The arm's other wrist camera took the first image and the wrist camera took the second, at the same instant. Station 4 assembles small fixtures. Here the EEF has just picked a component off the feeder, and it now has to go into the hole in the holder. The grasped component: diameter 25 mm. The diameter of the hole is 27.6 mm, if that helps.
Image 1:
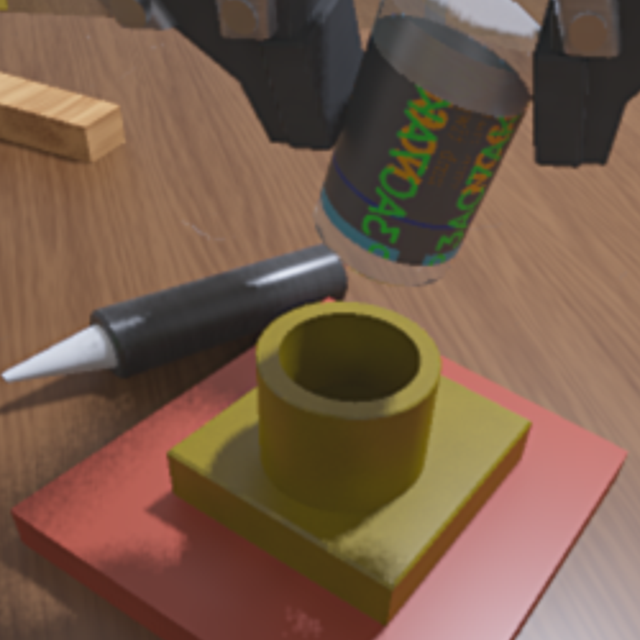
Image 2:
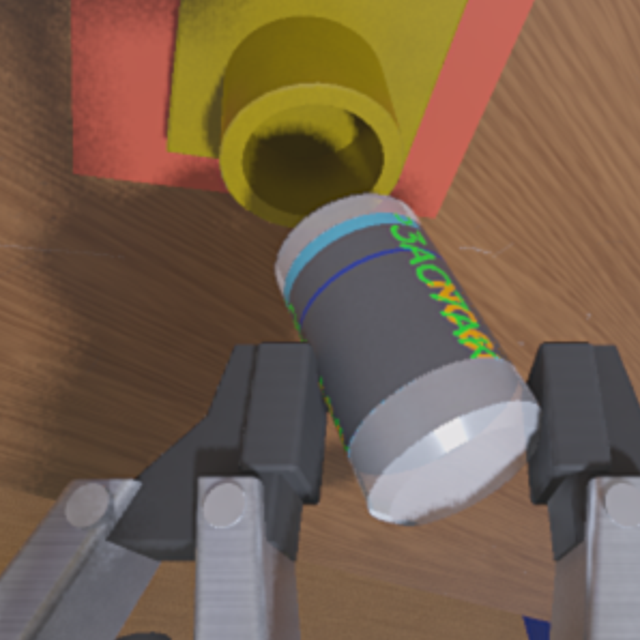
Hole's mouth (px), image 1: [351, 354]
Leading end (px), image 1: [381, 244]
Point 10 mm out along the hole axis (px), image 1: [354, 313]
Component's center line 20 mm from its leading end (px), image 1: [420, 148]
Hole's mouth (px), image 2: [314, 164]
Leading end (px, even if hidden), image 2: [346, 245]
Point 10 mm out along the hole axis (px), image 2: [318, 197]
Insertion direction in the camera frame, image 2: [-0.19, -0.68, 0.71]
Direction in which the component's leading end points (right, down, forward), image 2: [-0.43, -0.64, 0.63]
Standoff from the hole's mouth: 25.0 mm
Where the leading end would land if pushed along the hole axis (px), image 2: [332, 155]
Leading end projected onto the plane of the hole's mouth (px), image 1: [371, 354]
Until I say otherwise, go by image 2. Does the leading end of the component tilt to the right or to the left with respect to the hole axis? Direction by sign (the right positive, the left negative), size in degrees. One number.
-14
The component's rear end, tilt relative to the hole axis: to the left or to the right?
Right
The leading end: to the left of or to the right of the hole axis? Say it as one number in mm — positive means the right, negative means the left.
3.6
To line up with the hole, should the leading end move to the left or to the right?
Left
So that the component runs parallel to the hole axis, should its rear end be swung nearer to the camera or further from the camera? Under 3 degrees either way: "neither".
neither
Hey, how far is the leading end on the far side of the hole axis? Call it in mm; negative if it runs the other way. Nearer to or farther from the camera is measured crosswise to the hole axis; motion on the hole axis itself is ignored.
-1.7
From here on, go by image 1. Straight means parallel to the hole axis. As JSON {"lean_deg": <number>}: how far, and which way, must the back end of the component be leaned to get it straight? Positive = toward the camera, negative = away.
{"lean_deg": -5}
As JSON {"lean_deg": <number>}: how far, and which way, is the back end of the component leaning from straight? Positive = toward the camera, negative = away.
{"lean_deg": 5}
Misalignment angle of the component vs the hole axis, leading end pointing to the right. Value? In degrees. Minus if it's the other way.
-13
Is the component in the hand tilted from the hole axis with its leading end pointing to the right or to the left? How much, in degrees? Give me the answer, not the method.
Left, 13 degrees
